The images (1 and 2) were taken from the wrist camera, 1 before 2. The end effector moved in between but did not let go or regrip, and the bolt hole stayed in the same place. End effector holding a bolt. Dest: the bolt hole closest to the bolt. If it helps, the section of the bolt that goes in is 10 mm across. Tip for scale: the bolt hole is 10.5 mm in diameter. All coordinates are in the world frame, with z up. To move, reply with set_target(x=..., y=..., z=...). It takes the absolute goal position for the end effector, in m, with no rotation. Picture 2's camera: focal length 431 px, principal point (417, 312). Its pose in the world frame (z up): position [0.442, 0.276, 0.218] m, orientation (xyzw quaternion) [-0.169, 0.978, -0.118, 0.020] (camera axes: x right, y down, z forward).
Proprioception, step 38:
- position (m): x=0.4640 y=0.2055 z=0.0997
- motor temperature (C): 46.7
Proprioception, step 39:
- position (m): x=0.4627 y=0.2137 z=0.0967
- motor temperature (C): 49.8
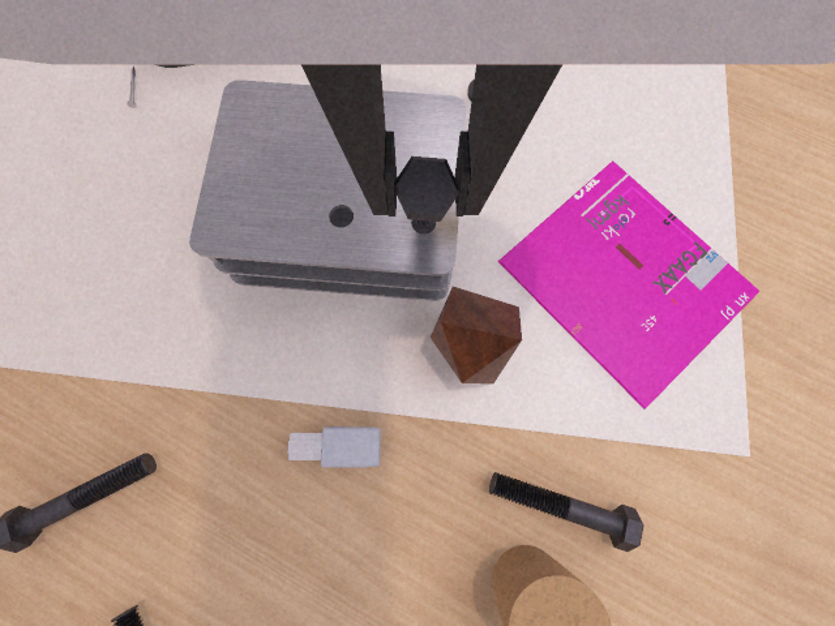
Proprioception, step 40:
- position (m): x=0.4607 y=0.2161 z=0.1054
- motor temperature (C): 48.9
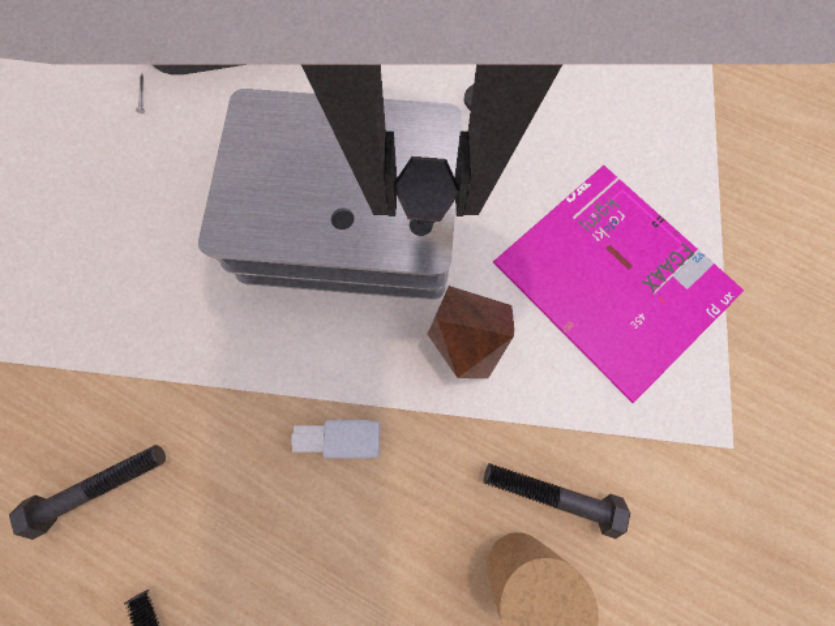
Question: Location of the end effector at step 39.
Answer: x=0.4627 y=0.2137 z=0.0967
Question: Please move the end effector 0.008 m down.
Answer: set_target(x=0.4607, y=0.2161, z=0.0974)
